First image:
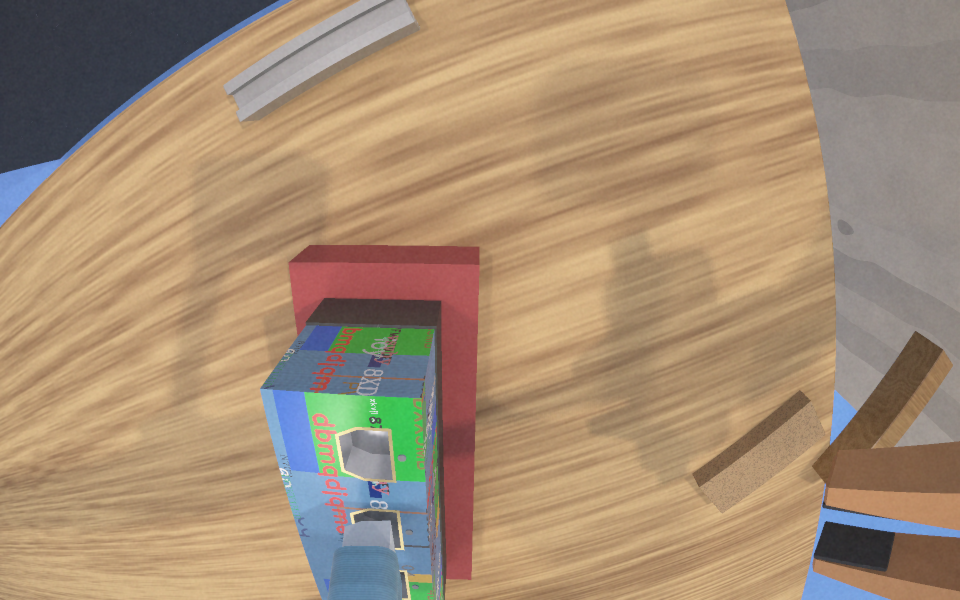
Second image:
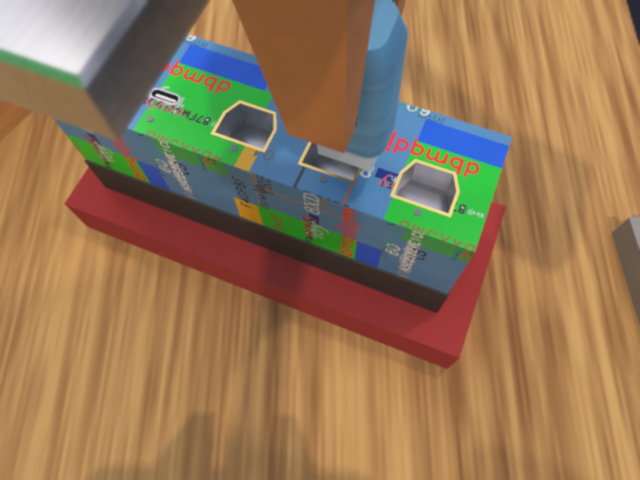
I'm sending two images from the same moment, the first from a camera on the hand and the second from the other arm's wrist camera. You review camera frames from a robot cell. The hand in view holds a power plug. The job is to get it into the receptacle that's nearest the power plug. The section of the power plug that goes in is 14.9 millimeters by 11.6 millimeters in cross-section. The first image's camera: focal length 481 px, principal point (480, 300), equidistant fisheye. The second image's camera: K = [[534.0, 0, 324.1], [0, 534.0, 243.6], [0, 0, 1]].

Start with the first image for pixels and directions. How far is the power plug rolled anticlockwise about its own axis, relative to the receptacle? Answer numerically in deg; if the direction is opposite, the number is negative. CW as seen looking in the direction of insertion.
0
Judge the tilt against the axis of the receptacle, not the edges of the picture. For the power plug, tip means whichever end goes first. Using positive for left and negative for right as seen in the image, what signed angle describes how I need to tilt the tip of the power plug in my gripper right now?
-6°
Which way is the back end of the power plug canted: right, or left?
It's canted right.
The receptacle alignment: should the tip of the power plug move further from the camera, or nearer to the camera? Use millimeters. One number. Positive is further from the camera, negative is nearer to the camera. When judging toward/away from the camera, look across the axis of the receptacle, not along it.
4.8
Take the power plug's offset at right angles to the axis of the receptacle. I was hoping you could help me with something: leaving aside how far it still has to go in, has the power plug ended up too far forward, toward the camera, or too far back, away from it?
forward
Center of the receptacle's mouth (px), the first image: (377, 529)
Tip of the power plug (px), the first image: (370, 539)
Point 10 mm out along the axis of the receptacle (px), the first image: (371, 557)
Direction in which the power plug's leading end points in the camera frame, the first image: [-0.11, -0.37, 0.92]
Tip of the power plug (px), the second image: (352, 144)
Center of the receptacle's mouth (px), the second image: (335, 154)
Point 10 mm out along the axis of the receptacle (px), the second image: (335, 133)
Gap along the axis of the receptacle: 7.8 mm
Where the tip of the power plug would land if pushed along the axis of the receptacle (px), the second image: (351, 160)
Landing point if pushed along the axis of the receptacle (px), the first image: (375, 517)
